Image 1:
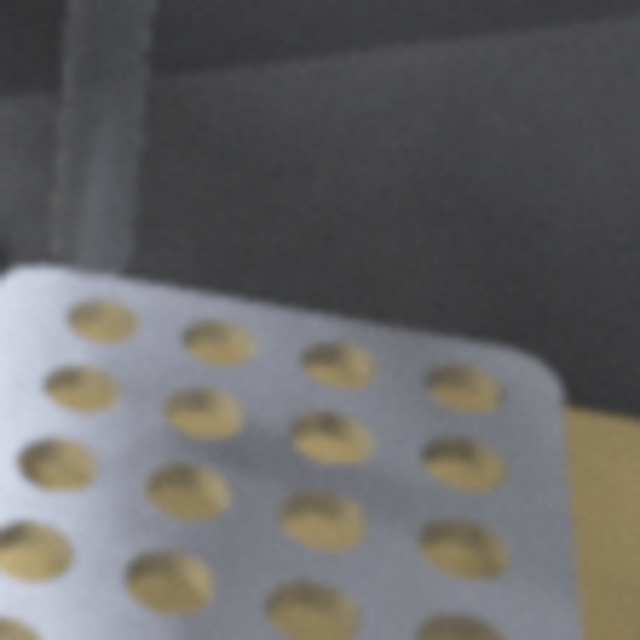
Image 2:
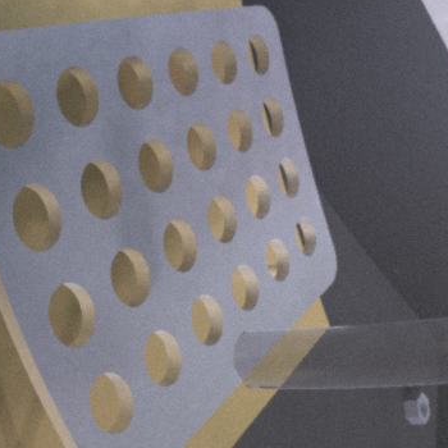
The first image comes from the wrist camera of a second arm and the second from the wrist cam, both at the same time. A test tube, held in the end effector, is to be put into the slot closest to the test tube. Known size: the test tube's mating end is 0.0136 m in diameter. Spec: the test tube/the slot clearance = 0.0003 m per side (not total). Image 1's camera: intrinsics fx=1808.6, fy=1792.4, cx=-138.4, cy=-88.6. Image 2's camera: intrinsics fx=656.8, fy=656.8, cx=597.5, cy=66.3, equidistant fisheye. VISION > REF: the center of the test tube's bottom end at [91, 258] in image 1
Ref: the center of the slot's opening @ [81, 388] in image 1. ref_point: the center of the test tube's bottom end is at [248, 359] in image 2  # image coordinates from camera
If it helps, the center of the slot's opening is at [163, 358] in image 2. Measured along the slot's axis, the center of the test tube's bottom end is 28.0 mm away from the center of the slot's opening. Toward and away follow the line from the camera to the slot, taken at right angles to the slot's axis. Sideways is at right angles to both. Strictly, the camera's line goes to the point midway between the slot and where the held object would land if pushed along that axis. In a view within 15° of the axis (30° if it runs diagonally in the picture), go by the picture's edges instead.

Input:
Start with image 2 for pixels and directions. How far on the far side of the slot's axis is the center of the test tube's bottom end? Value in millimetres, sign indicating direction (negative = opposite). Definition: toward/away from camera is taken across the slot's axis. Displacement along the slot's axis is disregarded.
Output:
0.1
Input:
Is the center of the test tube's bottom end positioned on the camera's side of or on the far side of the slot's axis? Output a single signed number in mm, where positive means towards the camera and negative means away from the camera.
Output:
-0.1
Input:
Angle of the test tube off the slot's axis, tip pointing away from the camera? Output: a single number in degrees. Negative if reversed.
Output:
0
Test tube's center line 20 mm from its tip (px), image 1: [98, 160]
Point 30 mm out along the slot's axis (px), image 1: [91, 248]
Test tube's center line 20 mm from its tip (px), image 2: [320, 358]
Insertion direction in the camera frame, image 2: [-0.98, 0.19, 0.05]
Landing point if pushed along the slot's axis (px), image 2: [163, 358]
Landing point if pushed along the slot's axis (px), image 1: [81, 388]
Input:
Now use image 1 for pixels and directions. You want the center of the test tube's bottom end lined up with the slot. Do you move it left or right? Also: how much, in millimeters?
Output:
0.0 mm
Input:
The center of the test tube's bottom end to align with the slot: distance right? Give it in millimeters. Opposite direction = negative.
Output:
0.0
